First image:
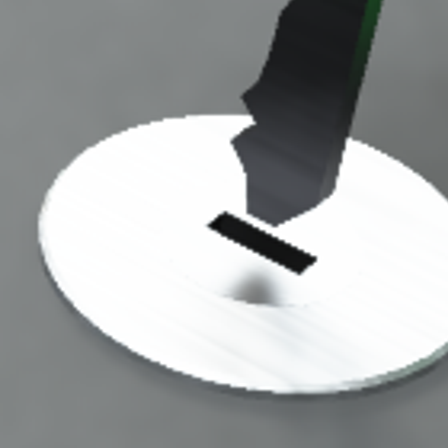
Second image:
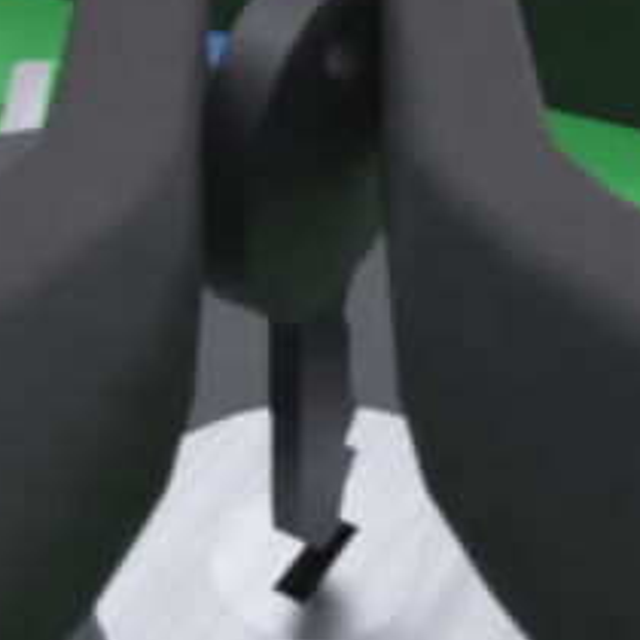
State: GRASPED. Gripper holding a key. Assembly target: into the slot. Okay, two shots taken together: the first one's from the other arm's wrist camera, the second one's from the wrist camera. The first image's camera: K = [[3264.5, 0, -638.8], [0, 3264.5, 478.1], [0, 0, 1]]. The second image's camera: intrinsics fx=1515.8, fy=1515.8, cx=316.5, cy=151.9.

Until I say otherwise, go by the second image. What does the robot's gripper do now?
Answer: It's lined up and straight, so slide it straight in.

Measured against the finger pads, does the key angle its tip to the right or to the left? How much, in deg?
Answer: 0°

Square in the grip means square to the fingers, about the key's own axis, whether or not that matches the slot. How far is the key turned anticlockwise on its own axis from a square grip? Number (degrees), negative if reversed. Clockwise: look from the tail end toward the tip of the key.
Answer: -31
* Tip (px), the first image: (269, 213)
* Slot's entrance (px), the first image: (261, 243)
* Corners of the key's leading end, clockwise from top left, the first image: (246, 214), (264, 199), (292, 213), (274, 228)
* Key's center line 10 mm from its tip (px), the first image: (298, 88)
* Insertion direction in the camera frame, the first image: [0.00, 0.73, 0.68]
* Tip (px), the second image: (315, 531)
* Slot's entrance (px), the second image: (316, 558)
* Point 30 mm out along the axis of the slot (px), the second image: (320, 165)
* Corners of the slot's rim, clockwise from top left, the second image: (328, 513), (361, 527), (303, 606), (269, 590)
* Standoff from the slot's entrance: 3 mm
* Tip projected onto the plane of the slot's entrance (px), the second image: (315, 559)
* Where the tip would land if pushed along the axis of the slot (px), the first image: (262, 243)
